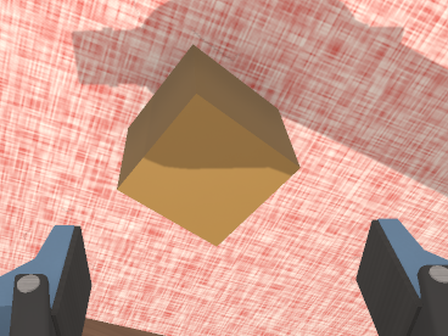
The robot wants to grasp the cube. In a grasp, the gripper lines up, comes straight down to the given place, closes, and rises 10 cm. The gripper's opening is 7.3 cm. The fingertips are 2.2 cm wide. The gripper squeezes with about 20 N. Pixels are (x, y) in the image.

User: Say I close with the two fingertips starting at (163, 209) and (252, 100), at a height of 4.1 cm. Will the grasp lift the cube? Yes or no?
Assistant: Yes
